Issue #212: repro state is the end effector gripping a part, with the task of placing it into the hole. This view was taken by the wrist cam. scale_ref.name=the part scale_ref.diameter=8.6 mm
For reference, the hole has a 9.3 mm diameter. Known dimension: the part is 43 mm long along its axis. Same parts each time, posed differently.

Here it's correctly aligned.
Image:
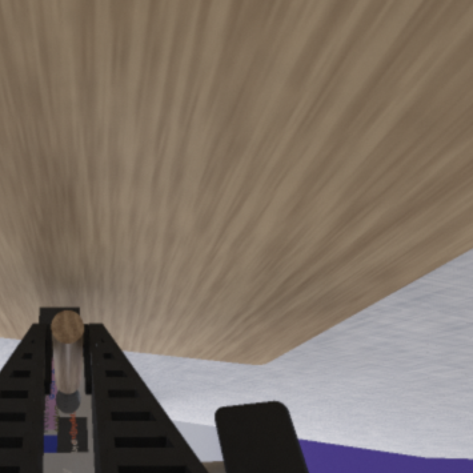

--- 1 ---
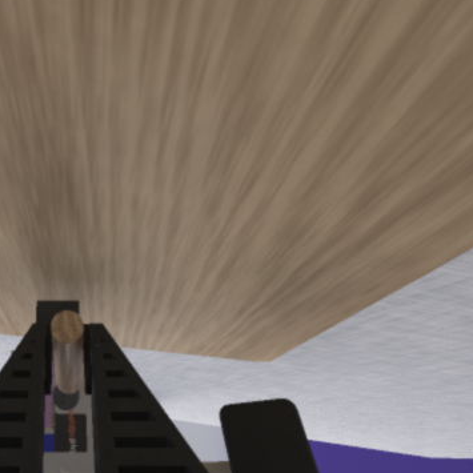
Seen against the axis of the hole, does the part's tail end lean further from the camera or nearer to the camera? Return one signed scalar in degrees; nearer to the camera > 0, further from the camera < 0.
0
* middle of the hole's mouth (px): (66,394)
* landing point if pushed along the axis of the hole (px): (68,388)
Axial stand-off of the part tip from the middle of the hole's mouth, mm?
Hard to tell when looking along the axis: roughly 0 to 16 mm. A look from the side would settle it.

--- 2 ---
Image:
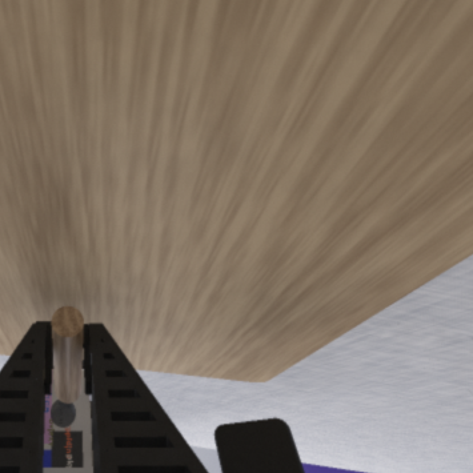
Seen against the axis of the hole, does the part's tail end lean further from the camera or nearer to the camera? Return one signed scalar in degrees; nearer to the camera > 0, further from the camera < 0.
-3
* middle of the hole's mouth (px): (63,412)
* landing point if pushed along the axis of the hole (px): (68,412)
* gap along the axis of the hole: 24 mm

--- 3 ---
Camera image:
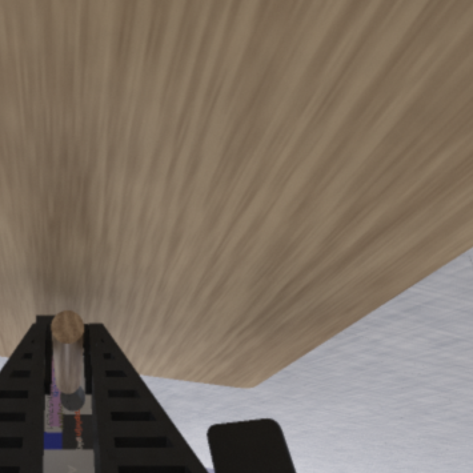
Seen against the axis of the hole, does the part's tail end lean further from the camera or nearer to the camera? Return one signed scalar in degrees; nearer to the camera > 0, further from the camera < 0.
5
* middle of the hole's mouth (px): (72,396)
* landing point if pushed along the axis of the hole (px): (64,401)
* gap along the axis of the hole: 20 mm
